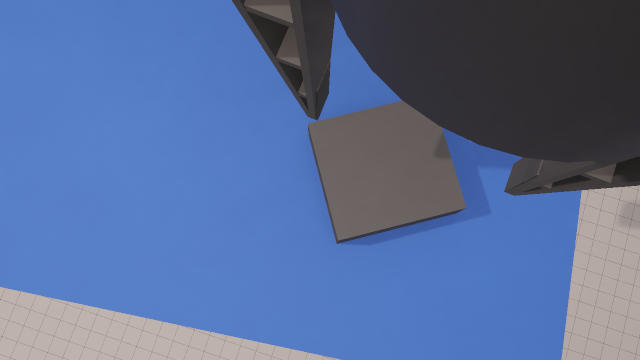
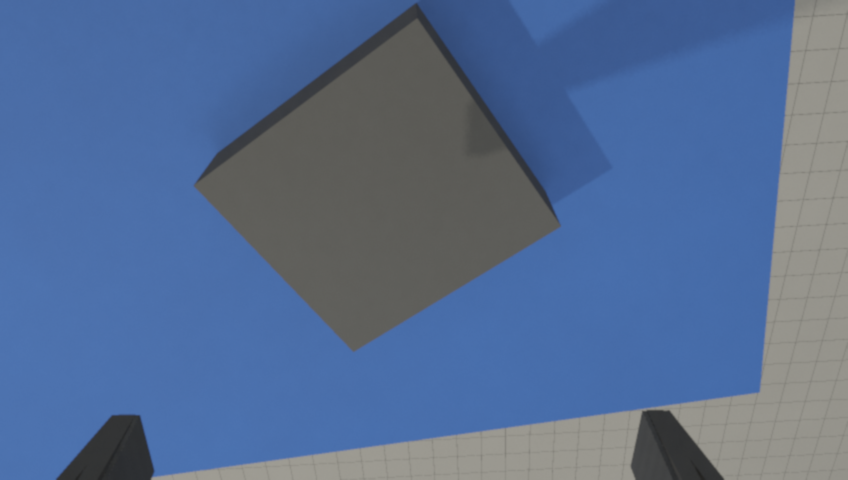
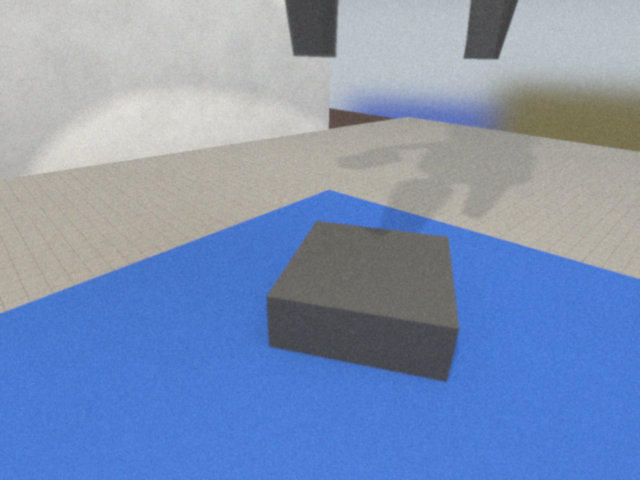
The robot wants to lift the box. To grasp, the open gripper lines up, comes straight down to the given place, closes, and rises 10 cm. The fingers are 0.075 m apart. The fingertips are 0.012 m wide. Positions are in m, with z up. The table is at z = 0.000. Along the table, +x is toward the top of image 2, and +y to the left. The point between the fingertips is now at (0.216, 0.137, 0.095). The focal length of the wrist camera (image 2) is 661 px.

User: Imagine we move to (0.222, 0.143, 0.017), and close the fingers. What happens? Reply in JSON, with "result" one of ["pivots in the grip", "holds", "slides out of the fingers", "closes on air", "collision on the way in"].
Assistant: {"result": "collision on the way in"}

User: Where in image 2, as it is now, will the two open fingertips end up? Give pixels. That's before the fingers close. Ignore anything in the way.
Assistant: (226, 197) and (522, 196)

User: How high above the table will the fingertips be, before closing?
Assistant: 0.017 m

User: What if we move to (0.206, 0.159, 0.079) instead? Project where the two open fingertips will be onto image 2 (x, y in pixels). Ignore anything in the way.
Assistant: (66, 421) and (481, 417)

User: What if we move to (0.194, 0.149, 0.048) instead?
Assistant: (184, 359) and (508, 357)
